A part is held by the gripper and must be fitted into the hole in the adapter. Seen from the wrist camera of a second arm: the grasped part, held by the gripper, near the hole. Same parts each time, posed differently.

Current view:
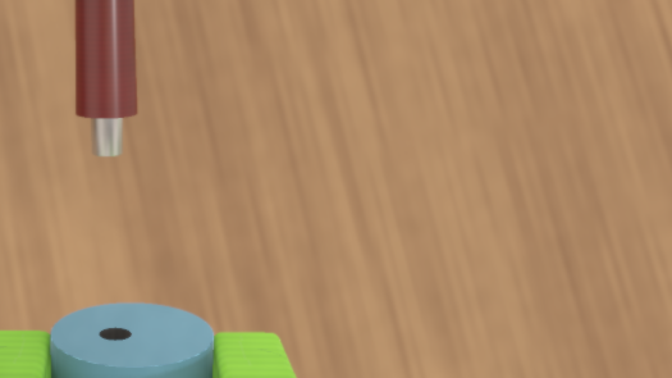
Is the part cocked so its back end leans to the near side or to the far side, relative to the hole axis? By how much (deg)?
far side, 1 degree
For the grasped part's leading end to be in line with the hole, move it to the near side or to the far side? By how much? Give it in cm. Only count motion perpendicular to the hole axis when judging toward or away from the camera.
far side, 0.3 cm
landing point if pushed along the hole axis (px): [107, 343]

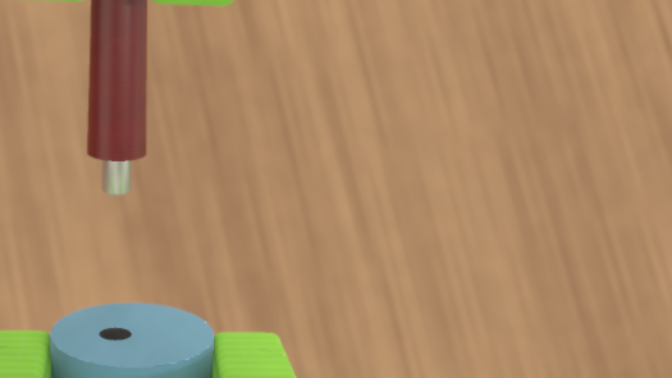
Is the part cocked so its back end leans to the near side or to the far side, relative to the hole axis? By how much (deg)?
near side, 3 degrees
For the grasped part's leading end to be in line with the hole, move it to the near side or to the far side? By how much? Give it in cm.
0.0 cm
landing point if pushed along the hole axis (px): [115, 333]

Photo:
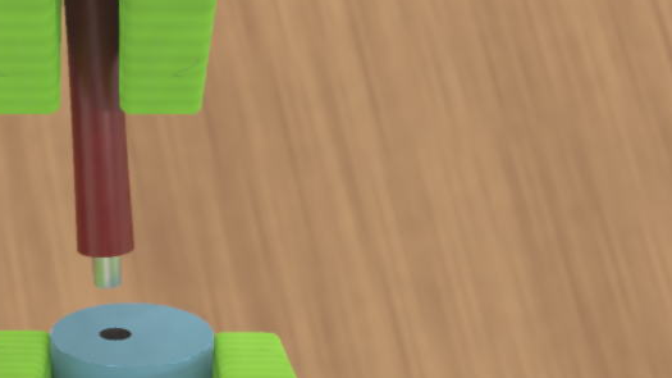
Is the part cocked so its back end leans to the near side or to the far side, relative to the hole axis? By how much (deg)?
0 degrees
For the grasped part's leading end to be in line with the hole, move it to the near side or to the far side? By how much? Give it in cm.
0.0 cm
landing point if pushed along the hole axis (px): [107, 334]

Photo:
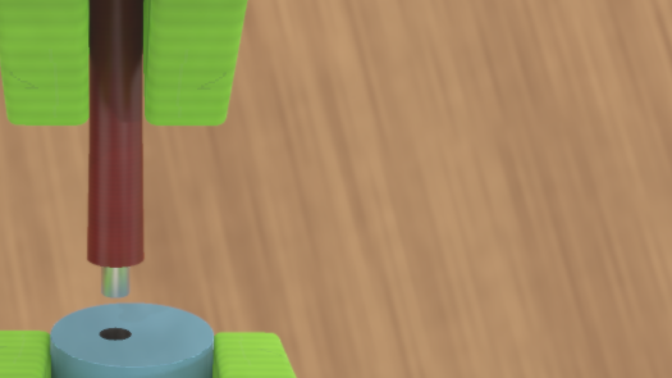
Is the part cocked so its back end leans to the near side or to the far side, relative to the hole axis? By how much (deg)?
0 degrees
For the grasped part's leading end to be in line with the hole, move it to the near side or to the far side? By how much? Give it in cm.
0.0 cm
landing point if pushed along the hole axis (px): [115, 334]

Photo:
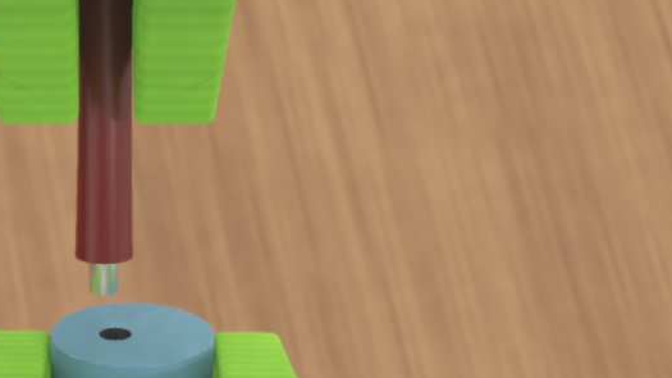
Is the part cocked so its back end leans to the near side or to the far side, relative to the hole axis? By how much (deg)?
far side, 2 degrees
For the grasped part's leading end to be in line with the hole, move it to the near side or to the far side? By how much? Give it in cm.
0.0 cm
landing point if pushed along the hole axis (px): [103, 335]
